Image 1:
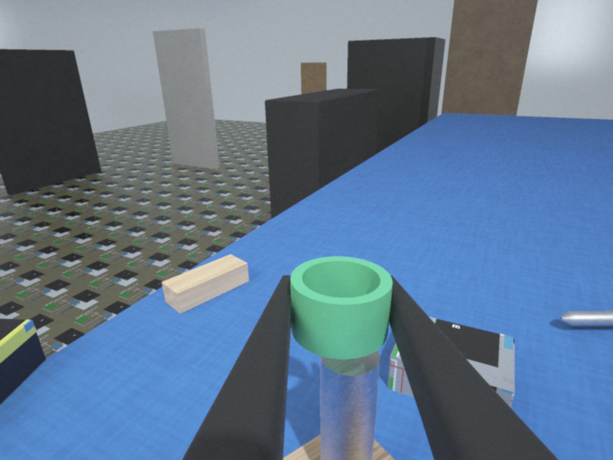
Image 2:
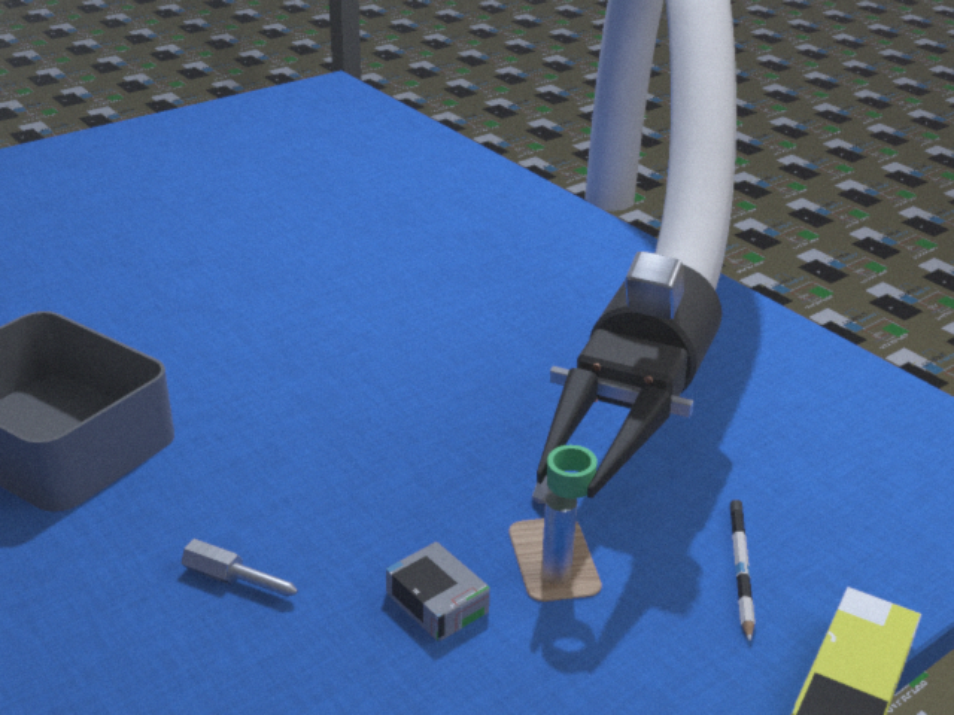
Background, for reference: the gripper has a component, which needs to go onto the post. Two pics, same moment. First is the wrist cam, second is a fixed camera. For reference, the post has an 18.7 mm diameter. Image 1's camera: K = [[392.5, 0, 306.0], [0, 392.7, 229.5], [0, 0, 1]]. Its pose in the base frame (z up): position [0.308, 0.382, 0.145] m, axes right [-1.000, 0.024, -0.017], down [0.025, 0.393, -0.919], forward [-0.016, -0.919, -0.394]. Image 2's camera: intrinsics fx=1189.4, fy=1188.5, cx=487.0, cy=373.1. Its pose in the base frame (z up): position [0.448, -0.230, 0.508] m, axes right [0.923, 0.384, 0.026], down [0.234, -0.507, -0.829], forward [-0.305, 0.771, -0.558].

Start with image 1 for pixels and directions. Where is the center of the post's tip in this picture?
(349, 354)

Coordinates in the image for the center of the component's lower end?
(339, 328)

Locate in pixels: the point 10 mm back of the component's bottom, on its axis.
(340, 298)

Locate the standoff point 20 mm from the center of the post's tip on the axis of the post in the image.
(351, 300)

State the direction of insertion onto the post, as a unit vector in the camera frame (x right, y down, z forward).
[0.02, 0.92, 0.39]

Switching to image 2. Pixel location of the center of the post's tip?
(561, 501)

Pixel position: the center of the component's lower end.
(571, 482)

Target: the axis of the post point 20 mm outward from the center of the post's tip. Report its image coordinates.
(563, 474)

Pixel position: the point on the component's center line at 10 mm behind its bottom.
(571, 469)

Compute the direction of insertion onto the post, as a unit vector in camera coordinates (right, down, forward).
[-0.03, 0.83, 0.56]

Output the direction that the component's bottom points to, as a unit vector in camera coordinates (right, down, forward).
[0.01, 0.81, 0.58]

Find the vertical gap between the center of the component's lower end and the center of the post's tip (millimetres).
13

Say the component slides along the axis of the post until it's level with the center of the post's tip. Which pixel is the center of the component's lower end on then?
(569, 499)

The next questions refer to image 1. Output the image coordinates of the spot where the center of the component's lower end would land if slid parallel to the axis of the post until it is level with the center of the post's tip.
(338, 361)

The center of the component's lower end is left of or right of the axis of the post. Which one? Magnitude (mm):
3 mm left

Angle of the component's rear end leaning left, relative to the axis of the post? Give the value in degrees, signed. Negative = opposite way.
-1

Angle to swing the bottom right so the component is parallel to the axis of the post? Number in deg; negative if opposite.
1

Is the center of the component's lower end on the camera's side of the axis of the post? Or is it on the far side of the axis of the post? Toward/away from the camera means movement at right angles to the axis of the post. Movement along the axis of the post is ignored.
camera's side

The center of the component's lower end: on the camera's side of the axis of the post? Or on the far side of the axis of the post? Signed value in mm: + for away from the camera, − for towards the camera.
-4

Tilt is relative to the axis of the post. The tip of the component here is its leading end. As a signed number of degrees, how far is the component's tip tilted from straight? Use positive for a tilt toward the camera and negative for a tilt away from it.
+2°

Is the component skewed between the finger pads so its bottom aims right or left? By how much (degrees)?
0°

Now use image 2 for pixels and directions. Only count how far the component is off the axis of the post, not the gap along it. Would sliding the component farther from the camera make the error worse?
Yes

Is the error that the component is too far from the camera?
Yes
